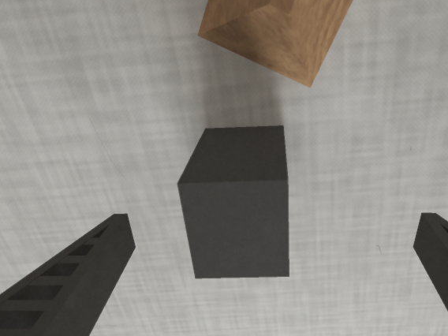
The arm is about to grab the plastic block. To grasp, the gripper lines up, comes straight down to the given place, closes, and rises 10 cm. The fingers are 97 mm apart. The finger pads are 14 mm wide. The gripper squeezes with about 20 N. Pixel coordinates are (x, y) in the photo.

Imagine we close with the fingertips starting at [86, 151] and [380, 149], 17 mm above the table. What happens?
It's held firmly, and lifts cleanly.
